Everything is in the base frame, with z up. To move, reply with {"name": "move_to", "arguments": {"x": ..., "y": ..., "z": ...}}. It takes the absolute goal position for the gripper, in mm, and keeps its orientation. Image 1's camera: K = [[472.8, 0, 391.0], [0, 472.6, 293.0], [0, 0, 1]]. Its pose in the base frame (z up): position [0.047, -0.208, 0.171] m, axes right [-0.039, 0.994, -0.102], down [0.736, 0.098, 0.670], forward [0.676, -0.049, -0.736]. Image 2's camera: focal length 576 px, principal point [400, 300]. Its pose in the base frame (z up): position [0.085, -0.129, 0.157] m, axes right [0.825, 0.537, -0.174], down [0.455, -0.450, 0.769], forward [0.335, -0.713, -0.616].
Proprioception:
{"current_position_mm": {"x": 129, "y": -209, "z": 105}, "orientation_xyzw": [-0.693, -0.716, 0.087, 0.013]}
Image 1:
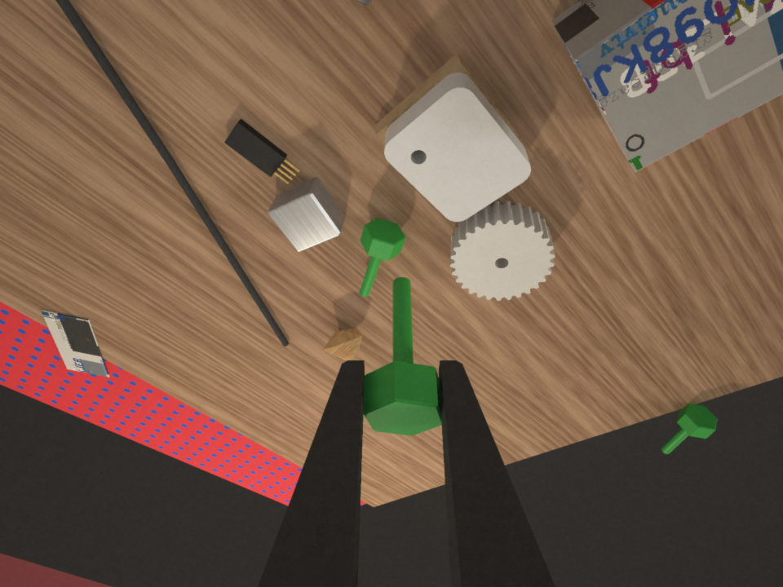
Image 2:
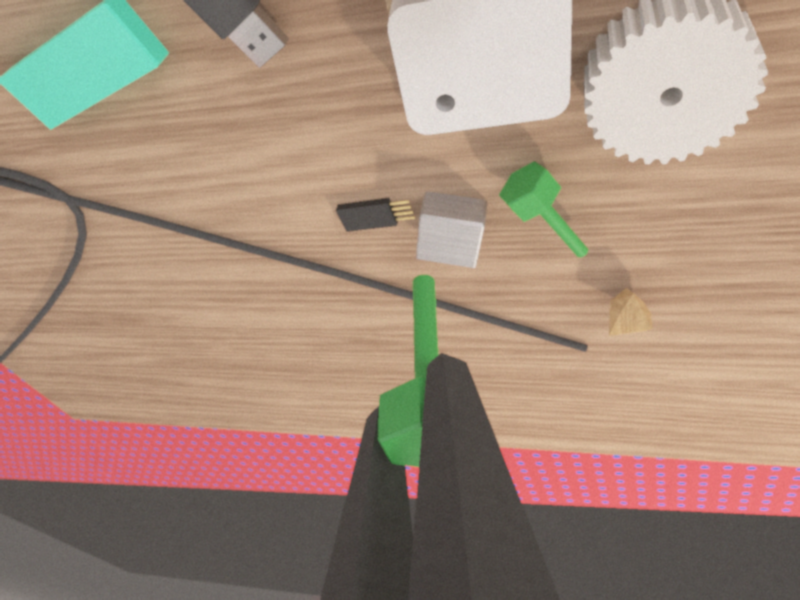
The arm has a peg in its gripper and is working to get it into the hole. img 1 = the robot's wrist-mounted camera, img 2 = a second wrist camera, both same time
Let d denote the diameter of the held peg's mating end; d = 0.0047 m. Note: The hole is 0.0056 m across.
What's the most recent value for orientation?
[-0.693, -0.716, 0.087, 0.013]

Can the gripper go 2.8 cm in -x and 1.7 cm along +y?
{"name": "move_to", "arguments": {"x": 101, "y": -192, "z": 105}}

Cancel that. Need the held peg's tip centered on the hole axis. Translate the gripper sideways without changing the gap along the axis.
{"name": "move_to", "arguments": {"x": 129, "y": -204, "z": 105}}
